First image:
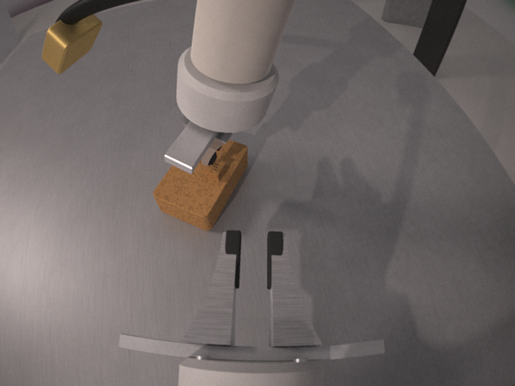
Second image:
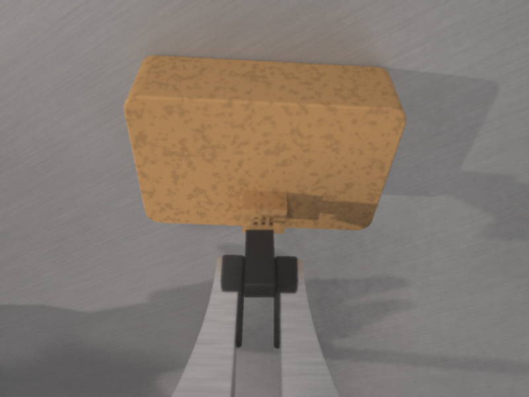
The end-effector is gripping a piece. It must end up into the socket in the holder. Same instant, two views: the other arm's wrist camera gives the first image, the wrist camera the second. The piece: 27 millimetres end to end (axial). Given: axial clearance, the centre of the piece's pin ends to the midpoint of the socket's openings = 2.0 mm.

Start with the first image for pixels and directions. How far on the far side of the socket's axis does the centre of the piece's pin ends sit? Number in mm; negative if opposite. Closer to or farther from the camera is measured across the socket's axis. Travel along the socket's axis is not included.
-0.2
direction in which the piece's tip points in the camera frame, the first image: [0.02, 0.59, 0.81]
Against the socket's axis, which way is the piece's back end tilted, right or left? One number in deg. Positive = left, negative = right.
2.4
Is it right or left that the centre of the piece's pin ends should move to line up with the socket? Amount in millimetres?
right, 2.4 mm
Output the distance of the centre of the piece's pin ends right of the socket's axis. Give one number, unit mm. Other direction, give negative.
-2.4
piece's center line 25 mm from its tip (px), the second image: (259, 284)
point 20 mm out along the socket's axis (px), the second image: (263, 271)
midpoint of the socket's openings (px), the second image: (263, 221)
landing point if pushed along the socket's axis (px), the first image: (212, 167)
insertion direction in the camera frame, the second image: [0.01, -0.71, 0.71]
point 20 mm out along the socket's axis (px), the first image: (213, 150)
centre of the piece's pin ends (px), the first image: (212, 165)
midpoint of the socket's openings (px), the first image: (215, 166)
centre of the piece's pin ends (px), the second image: (259, 221)
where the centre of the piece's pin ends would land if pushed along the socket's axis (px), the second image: (259, 217)
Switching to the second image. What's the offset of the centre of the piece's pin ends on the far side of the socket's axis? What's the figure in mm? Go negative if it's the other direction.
-1.9
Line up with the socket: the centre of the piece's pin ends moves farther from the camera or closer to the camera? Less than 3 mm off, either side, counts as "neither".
neither
